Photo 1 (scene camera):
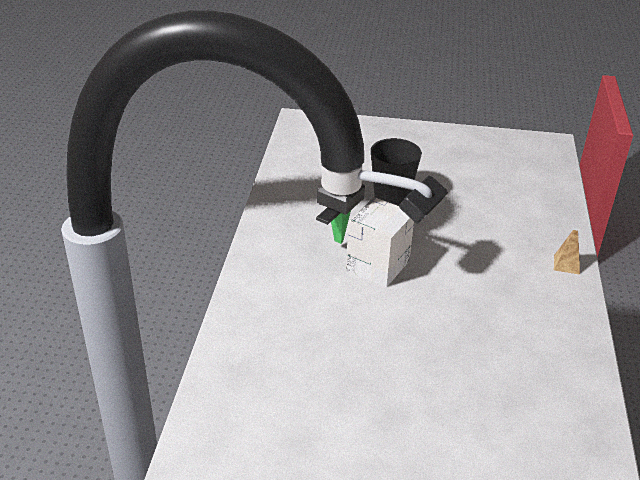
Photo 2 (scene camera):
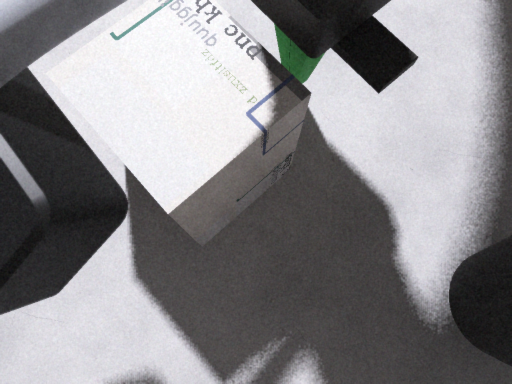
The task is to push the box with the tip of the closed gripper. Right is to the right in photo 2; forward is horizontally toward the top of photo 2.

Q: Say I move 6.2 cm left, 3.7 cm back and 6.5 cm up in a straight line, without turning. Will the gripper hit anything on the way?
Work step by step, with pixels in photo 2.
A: Path of the gripper's tip: [296, 83] to [160, 78]
Height above the table: 1.3 cm to 7.8 cm
After 3.4 cm, a finger hits the box at [260, 45].
Answer: Yes
